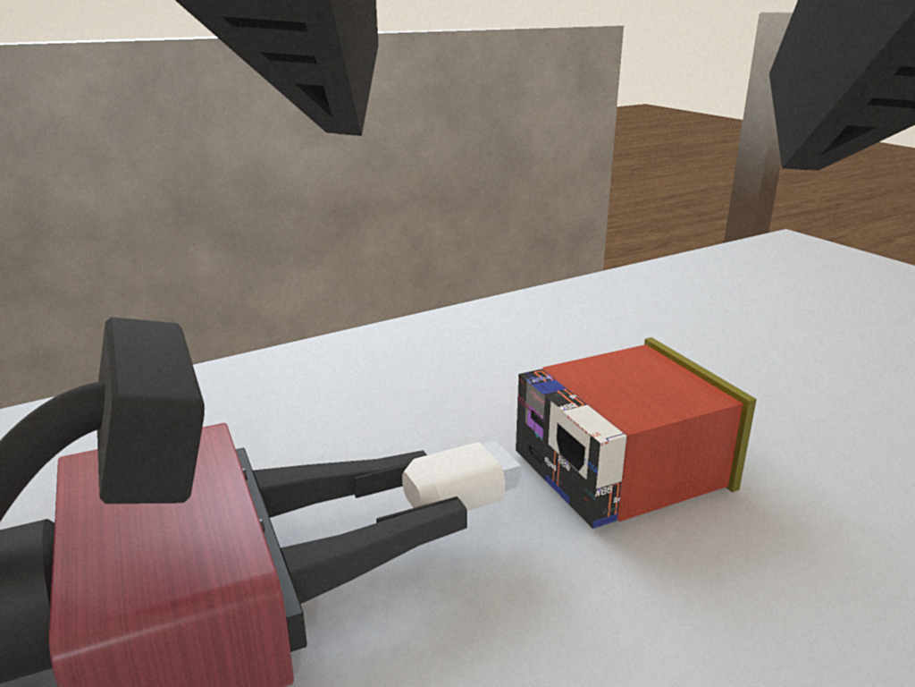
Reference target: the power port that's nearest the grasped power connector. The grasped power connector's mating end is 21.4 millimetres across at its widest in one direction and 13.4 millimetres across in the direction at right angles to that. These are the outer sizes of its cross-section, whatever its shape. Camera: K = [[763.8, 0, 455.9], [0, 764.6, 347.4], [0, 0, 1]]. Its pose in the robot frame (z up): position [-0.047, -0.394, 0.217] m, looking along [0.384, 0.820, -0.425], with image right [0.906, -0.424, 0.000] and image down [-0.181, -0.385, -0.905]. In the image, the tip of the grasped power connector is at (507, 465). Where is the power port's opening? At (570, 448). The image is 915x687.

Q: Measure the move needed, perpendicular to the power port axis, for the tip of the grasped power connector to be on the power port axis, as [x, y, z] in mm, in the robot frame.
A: [0.0, 0.8, -0.6]
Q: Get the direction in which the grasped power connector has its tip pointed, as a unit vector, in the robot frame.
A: [1.00, 0.02, -0.01]
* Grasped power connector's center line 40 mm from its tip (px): (422, 490)
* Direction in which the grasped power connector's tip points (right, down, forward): [0.90, -0.18, 0.40]
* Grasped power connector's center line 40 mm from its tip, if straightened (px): (421, 489)
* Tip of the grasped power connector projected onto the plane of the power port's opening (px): (571, 448)
